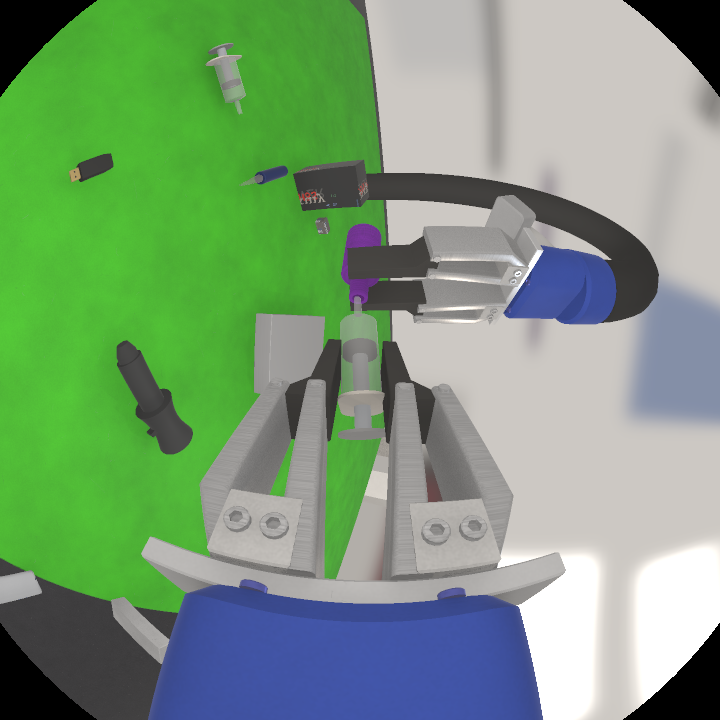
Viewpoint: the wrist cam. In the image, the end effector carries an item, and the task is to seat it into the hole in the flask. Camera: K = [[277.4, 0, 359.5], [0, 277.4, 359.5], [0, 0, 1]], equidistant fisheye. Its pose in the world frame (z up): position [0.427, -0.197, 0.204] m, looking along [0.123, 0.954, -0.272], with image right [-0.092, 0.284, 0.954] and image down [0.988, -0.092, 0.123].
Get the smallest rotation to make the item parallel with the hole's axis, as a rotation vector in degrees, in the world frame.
[3, 5, -1]

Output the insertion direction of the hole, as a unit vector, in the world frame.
[-0.84, 0.51, -0.16]

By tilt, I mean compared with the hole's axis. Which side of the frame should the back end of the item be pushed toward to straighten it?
Left

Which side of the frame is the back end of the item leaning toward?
Right

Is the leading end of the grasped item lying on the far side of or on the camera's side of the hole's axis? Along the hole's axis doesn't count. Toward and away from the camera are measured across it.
Camera's side

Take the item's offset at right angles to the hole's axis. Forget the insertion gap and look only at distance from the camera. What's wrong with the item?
Too close to the camera.

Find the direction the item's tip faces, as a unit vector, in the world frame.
[-0.84, 0.48, -0.27]

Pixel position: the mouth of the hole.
[358, 298]

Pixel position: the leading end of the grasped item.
[357, 298]

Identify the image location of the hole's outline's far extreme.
[357, 302]

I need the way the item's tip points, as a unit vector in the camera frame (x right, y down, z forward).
[-0.04, -0.90, 0.43]

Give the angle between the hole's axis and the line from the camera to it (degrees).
52°

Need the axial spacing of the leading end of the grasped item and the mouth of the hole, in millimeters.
6 mm

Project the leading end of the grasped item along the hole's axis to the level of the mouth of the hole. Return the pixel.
[358, 291]
